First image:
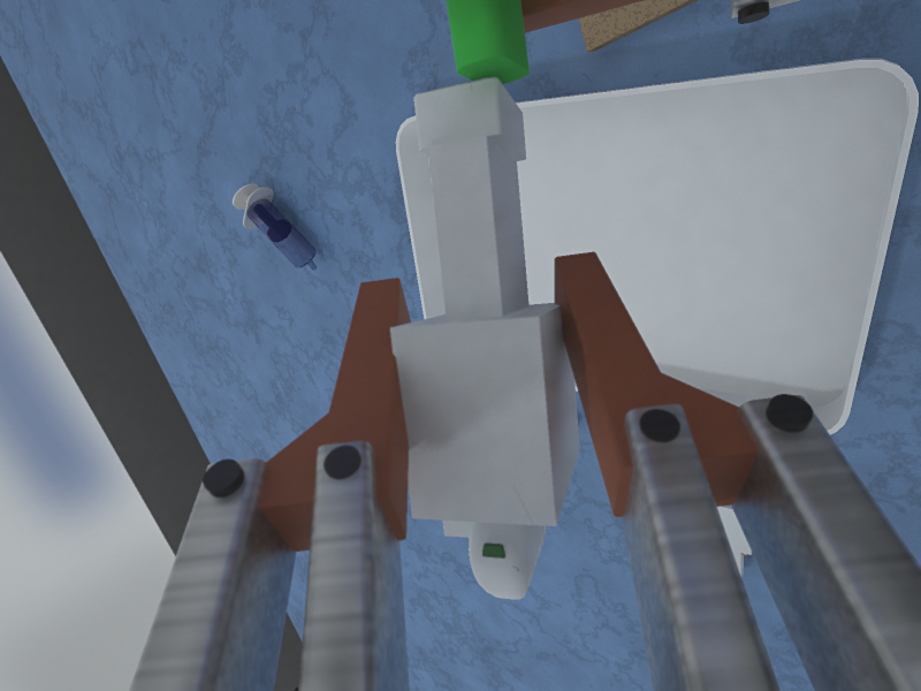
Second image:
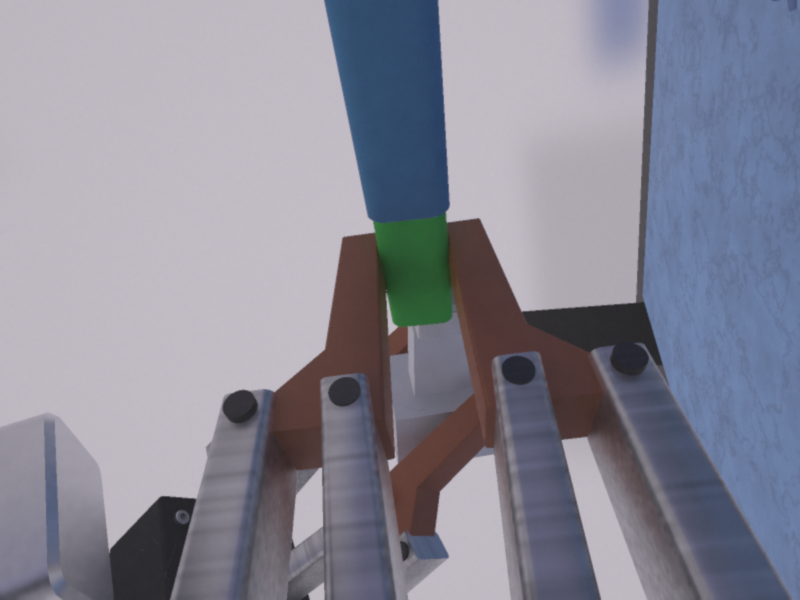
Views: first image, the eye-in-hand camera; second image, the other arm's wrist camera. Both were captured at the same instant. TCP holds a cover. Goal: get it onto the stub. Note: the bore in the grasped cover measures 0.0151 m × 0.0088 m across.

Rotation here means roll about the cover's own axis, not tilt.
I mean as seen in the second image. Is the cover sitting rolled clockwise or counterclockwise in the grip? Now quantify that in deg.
16 degrees clockwise
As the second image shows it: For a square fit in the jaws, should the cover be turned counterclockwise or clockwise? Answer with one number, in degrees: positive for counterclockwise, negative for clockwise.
16
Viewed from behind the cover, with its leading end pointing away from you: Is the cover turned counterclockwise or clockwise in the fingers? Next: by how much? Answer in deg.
16 degrees counterclockwise
